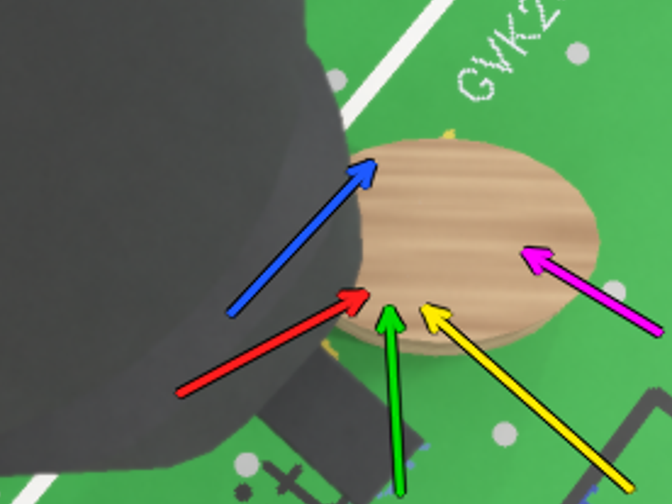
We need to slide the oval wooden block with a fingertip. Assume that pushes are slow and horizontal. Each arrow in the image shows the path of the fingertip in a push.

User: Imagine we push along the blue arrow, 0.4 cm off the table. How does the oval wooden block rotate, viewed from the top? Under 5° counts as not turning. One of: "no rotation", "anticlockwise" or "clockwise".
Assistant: clockwise
